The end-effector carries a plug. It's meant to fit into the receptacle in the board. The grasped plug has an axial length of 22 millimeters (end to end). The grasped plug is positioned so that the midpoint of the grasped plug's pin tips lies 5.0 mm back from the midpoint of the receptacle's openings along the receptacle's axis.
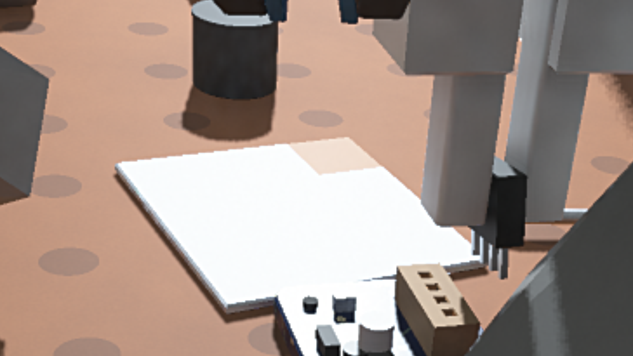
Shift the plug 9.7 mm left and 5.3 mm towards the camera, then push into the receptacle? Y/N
No. Tilt the plug's top 6 degrees right and 9 degrees towards the camera, pivoting on its lower end. Then make that move, and slide it straight in.
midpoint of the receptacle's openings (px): [437, 293]
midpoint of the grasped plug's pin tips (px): [488, 266]
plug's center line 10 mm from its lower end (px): [490, 219]
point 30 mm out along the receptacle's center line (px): [454, 156]
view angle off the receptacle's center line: 61 degrees
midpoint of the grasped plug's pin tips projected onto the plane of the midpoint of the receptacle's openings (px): [485, 287]
